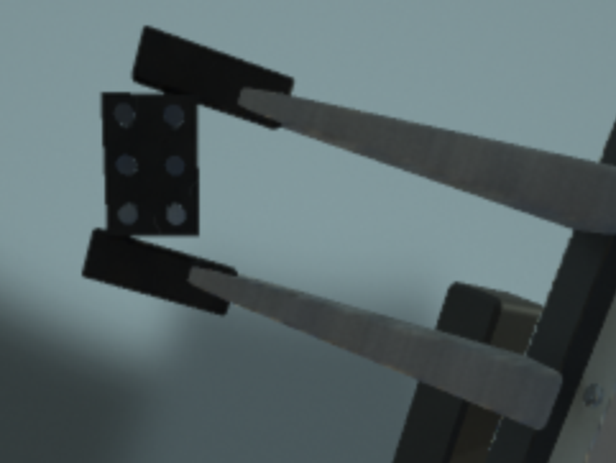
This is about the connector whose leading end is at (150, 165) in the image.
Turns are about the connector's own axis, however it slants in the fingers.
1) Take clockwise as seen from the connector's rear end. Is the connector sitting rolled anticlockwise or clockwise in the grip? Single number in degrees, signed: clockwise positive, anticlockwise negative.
17
